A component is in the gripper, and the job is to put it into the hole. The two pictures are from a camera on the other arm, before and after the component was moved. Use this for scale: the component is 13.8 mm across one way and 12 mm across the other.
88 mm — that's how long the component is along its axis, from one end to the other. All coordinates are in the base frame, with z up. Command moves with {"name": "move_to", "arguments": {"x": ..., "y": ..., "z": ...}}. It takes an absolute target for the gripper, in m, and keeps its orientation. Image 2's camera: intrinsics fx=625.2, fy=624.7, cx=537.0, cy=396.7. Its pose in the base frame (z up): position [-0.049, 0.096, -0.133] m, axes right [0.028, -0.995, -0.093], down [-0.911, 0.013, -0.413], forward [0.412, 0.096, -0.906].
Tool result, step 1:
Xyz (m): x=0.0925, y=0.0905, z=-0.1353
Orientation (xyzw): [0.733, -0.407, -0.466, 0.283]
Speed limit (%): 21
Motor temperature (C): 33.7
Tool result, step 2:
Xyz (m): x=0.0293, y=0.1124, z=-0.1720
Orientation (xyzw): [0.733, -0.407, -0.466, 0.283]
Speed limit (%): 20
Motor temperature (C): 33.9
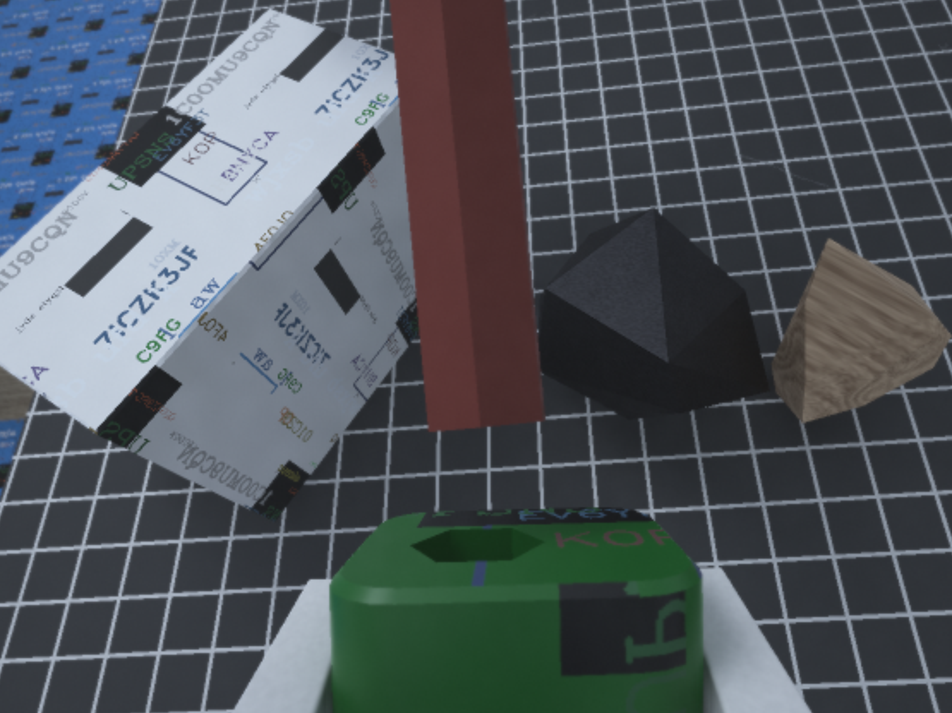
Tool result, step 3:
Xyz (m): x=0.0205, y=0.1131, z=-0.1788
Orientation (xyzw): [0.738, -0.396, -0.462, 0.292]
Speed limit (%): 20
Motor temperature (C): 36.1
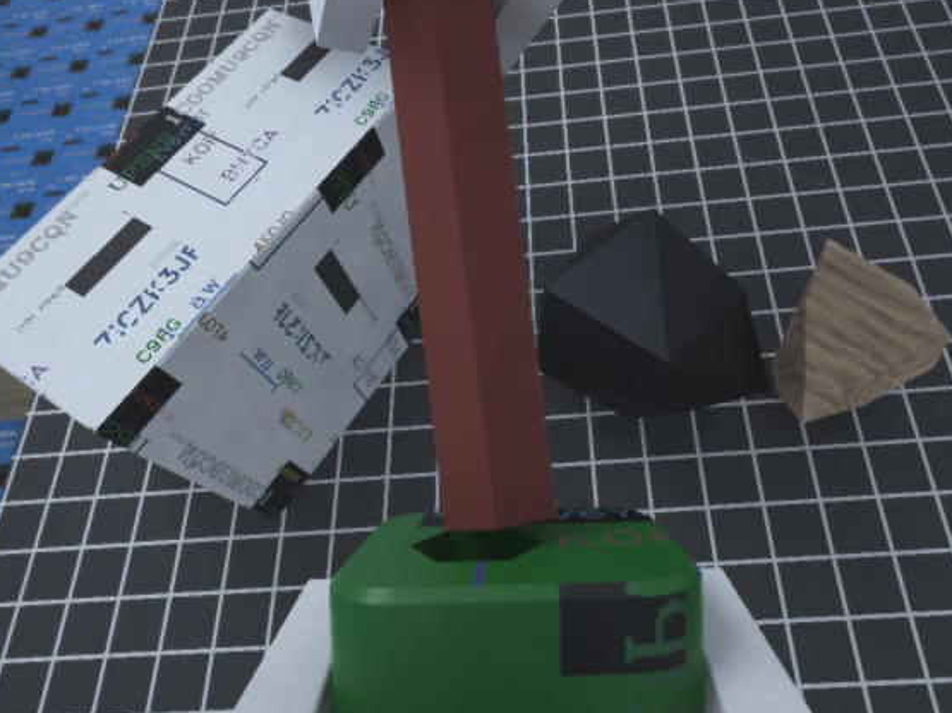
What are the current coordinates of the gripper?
x=0.0205, y=0.1131, z=-0.1788
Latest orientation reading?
[0.738, -0.396, -0.462, 0.292]
